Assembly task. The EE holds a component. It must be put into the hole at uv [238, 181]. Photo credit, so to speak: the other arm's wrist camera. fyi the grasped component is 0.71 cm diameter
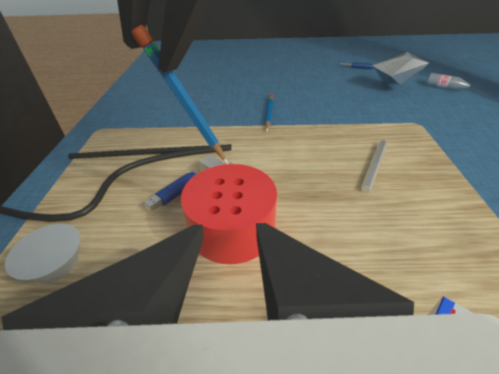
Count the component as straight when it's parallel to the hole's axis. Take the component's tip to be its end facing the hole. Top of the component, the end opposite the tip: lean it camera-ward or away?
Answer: Camera-ward
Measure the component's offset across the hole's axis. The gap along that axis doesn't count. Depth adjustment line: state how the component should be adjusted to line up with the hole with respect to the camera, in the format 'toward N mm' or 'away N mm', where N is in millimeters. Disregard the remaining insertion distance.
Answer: away 9.5 mm
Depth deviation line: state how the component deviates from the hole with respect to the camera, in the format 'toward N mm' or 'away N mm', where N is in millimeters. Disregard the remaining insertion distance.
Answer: toward 9.5 mm
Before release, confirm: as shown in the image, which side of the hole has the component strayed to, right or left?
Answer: Left
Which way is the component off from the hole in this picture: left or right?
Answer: left
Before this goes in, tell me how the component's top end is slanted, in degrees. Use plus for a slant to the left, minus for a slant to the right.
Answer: +26°
